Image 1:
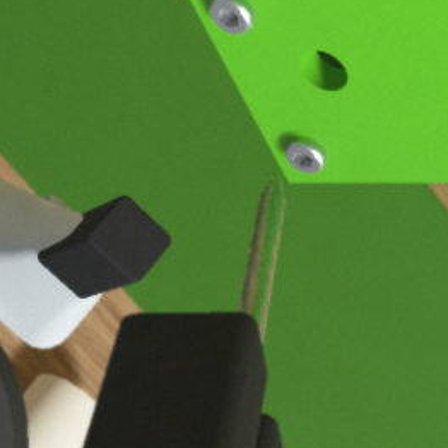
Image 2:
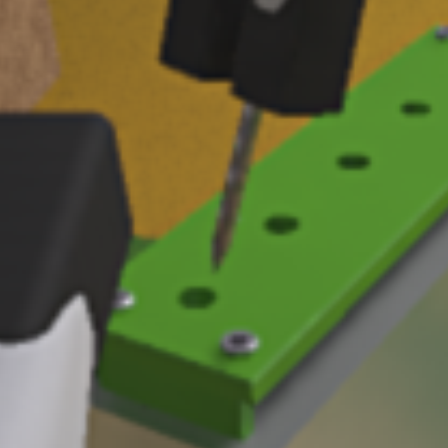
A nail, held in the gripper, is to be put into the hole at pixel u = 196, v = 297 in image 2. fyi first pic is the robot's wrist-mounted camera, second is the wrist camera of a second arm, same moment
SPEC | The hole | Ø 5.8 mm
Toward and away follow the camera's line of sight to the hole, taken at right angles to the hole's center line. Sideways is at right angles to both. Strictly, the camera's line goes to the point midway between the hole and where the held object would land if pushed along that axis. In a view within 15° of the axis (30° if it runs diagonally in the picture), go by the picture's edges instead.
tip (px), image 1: [277, 171]
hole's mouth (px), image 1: [323, 70]
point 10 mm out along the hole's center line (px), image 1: [283, 132]
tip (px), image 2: [214, 274]
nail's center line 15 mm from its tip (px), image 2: [239, 167]
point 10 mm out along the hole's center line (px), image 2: [192, 236]
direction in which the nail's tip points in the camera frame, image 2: [-0.27, 0.93, 0.25]
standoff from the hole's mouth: 8.7 mm
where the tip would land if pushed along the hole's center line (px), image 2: [218, 328]
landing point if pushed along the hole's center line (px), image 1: [310, 118]
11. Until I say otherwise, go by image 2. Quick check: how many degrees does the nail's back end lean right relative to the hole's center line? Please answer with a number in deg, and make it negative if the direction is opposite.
16
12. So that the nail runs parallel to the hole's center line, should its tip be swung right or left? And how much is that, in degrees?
16° right
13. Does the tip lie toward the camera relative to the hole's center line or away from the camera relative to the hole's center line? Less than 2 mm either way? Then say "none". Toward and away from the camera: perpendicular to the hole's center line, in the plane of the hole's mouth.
toward
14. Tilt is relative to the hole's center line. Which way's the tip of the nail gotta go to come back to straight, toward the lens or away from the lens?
Away
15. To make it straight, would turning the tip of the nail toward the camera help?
No
